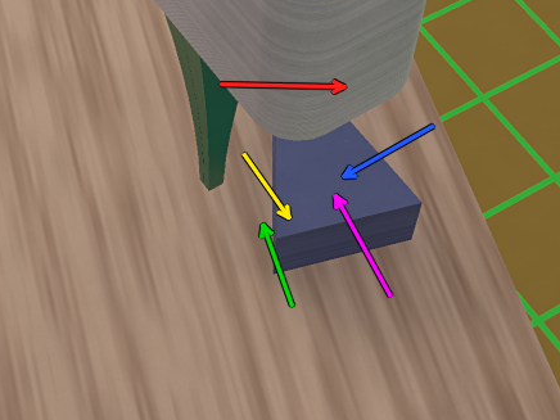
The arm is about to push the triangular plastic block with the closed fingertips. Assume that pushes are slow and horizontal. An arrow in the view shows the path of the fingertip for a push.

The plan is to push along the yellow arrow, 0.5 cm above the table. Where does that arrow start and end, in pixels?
From (244, 154) to (288, 217)

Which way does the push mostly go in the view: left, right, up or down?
down

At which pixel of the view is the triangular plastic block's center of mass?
(320, 174)

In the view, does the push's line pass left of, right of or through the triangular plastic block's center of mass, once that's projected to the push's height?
Left of it

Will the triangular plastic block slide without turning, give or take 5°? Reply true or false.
false
